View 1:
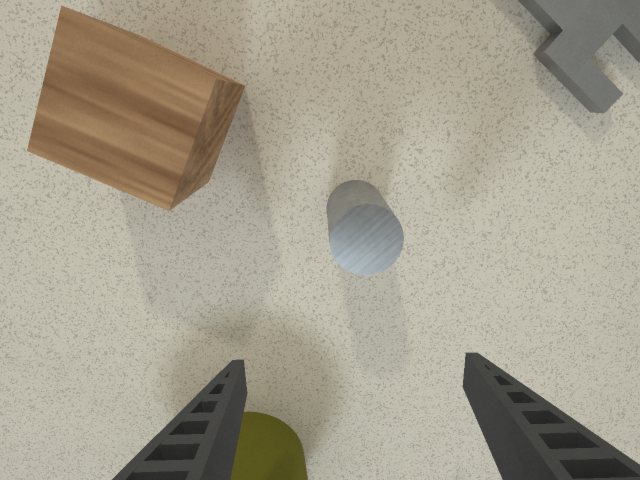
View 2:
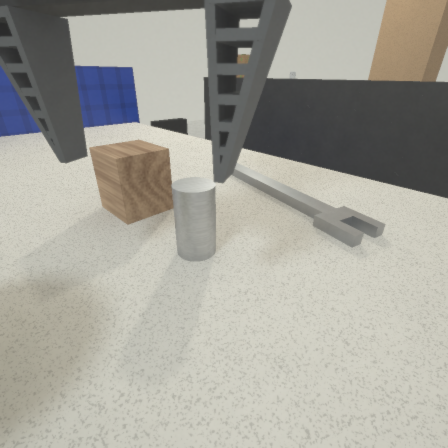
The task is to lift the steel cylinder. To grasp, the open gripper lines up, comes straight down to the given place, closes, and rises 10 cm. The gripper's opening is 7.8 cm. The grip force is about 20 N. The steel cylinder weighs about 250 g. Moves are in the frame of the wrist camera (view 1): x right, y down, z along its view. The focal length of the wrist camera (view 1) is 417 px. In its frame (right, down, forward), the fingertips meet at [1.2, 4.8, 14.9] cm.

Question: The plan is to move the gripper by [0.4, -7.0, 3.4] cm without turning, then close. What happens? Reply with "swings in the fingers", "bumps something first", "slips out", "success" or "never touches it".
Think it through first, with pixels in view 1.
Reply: Open fingertips: [267, 193] and [445, 187]
Their height above the table: 1.9 cm
Way in: clear.
The fingers overlap it by 3.2 cm from their tips.
Width at the pads: 2.7 cm
Once gripped, the pads press on it about 10° from head-on.
Weight: about 250 g
Center of mass: [360, 222], 1.1 cm horizontally from the middle of where it's gripped
The pads can hold that.
Answer: success

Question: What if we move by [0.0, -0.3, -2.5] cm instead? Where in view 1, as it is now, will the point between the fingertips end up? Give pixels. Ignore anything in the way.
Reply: [361, 391]

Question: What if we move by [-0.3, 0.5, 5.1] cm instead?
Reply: [340, 349]

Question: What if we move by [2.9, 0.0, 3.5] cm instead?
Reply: [414, 348]
